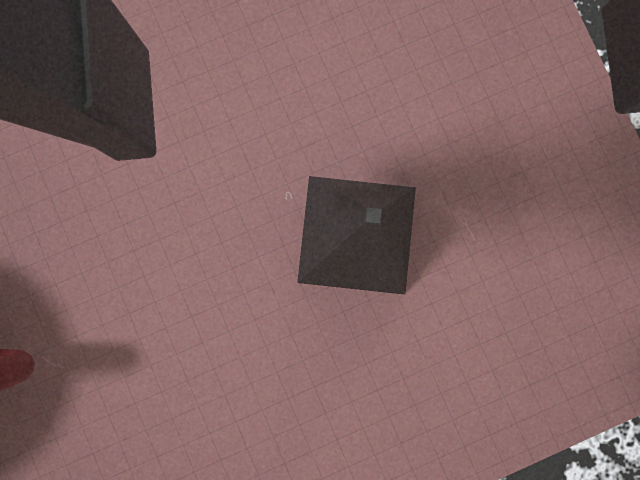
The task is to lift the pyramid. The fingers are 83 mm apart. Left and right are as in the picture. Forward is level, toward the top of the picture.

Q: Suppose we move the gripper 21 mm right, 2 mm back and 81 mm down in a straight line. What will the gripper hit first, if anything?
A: Nothing
